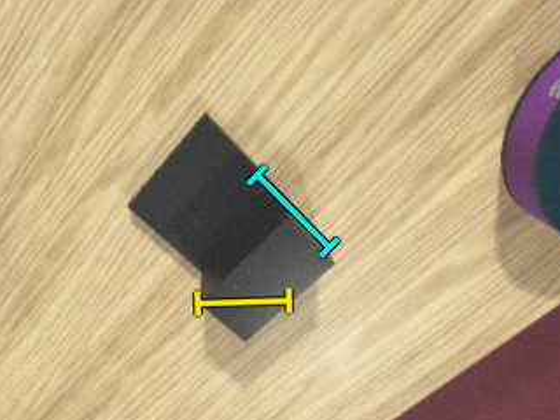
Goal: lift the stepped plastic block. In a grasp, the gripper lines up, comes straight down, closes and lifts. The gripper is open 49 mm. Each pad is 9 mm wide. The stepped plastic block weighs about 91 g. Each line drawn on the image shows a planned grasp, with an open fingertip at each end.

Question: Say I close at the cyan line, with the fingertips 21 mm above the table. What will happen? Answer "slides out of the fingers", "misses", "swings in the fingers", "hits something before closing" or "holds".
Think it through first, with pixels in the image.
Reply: Open fingertips: [257, 174] and [329, 247]
Way in: clear.
The fingers overlap it by 24 mm from their tips.
Width at the pads: 30 mm
Once gripped, the pads press on it head-on.
Weight: about 91 g
Center of mass: [247, 248], 29 mm horizontally from the middle of where it's gripped
The pads can hold that.
Answer: holds
